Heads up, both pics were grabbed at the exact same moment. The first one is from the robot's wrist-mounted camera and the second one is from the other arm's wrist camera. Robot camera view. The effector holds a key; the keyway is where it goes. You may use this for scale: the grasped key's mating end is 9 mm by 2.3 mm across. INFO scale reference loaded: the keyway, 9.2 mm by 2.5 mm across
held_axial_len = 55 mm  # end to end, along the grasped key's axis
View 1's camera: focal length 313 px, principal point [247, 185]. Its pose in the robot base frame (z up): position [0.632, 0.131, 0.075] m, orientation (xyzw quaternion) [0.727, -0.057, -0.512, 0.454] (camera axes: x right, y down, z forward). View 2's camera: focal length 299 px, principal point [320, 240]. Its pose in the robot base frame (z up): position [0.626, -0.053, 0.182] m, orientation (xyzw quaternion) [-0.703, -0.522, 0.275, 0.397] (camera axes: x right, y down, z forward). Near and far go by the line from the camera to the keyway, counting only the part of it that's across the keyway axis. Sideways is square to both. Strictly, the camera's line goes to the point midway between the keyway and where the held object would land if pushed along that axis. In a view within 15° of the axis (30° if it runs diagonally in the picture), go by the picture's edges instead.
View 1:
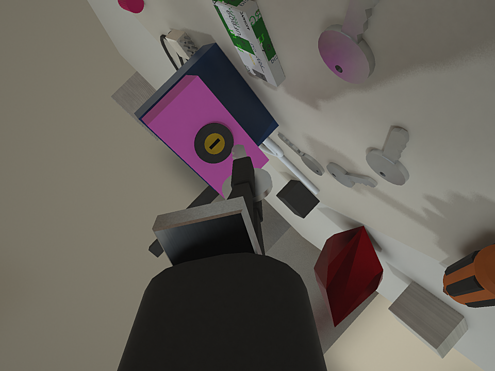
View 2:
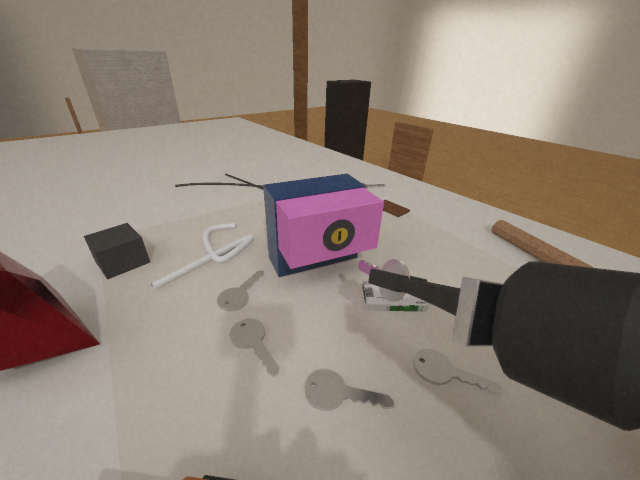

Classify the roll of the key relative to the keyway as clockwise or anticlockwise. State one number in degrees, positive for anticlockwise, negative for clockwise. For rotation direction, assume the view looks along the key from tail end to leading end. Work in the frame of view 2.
-22
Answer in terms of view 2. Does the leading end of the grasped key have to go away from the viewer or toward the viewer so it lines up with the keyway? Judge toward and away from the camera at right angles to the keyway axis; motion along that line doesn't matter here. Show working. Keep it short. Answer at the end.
View 2: leading end at [359, 263], keyway at [339, 236]
View 1: leading end at [236, 146], keyway at [214, 143]
Let g be the gap along the axis, d the offset away from view 2's camera, and s the offset to the right in view 2
s ≈ -2.7 mm
In view 2 it looks 25.0 mm out along the axis: 0.67 g + 0.74 d + 0.01 s = 25.0
In view 1 it looks -5.8 mm across the axis (down is positive): -0.91 d + 0.42 s = -5.8
Solving: g = 31.7 mm, d = 5.1 mm
Answer: Toward
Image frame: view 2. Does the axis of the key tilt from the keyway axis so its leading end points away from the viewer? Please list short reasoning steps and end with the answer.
Leading end at [359, 263]
10 mm back along its center line: [366, 266]
If it were straight, that would be at [366, 270]
The difference has a component of 2.7 px toward the viewer
At about 0.91 px/mm, that's 2.7 / 0.91 = 3.0 mm
Its tail end leans asin(3.0 / 10) = 17° that way, so its leading end points away from the viewer
Answer: Yes
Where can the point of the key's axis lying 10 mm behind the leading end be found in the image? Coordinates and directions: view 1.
[238, 154]
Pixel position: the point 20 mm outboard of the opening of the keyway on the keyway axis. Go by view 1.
[224, 150]
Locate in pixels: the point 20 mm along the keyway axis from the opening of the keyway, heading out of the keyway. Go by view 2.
[351, 248]
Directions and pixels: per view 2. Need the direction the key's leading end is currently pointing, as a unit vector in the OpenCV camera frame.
[-0.36, -0.17, 0.92]
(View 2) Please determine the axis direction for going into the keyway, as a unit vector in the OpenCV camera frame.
[-0.41, -0.50, 0.77]
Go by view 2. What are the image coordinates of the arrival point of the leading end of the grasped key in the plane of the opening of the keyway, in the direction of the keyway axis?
[340, 241]
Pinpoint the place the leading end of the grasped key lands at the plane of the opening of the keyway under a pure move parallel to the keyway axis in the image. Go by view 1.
[219, 137]
